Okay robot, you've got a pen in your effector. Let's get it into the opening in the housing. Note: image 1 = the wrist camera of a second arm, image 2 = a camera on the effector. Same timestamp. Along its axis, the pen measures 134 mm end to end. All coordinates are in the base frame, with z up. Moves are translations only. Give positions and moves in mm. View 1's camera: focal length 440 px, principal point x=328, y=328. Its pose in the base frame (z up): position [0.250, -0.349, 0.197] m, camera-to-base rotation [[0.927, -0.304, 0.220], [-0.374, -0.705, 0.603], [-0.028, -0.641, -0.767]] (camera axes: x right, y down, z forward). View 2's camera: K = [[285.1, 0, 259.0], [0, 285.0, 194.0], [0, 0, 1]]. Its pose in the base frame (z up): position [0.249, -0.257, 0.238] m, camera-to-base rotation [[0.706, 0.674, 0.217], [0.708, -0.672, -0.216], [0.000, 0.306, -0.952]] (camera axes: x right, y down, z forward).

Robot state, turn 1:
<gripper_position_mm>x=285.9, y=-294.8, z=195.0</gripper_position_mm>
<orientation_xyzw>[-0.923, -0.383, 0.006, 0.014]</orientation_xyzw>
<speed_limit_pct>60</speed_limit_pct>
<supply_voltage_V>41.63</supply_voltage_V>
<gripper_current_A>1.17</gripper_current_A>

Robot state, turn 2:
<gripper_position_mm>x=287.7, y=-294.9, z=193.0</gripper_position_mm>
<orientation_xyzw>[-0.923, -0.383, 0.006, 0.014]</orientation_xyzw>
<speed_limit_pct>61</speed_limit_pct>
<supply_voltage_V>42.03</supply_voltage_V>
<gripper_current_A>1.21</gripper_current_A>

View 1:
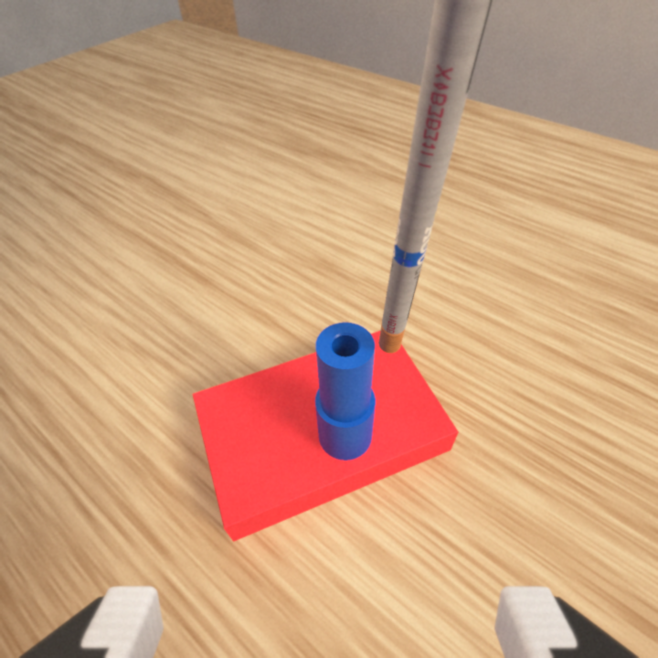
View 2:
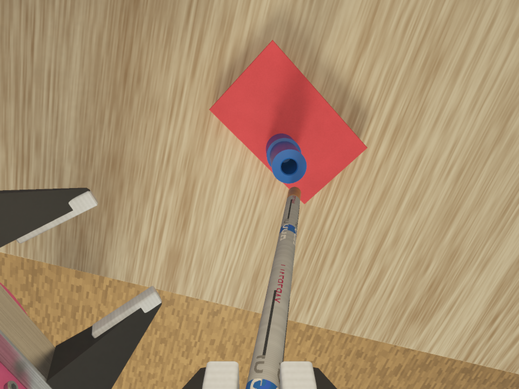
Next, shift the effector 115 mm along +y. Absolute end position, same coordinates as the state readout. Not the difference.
x=287.7, y=-179.9, z=193.0
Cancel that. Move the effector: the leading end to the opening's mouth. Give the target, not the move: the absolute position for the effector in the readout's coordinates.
x=275.7, y=-287.5, z=190.3
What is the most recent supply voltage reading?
42.03 V
